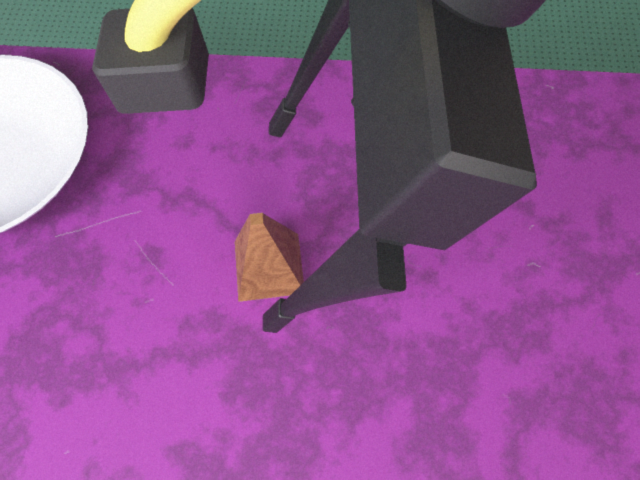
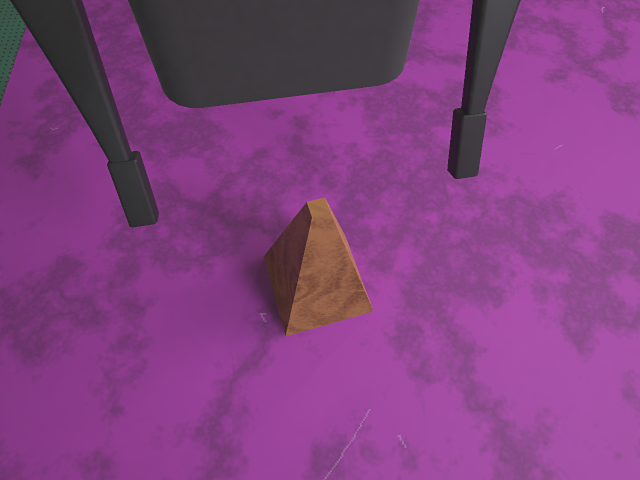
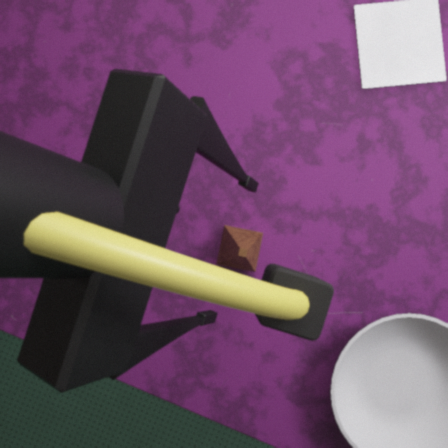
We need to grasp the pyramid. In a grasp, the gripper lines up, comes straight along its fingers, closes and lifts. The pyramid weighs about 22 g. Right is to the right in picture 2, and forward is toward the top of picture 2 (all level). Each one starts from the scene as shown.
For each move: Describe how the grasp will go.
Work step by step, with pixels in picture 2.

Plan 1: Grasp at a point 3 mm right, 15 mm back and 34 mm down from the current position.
Open fingertips: [184, 299] and [441, 257]
Their height above the table: 23 mm
Way in: clear.
The fingers overlap it by 35 mm from their tips.
Width at the pads: 26 mm
Once gripped, the pads press on it about 15° from head-on.
Weight: about 22 g
Center of mass: [317, 265]
The pads can hold that.
Answer: It's held firmly, and lifts cleanly.

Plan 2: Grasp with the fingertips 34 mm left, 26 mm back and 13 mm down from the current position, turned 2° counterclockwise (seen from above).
Open fingertips: [51, 311] and [351, 252]
Their height above the table: 44 mm
Way in: clear.
The fingers overlap it by 20 mm from their tips.
They meet a corner or a slope.
That's too steep for friction to hold.
Answer: It slips out as the fingers close.

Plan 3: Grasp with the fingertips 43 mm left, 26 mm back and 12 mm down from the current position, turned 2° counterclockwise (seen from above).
Open fingertips: [22, 309] and [326, 250]
Their height above the table: 44 mm
Way in: a finger hits the pyramid at [324, 197].
Answer: A finger hits the pyramid on the way in.
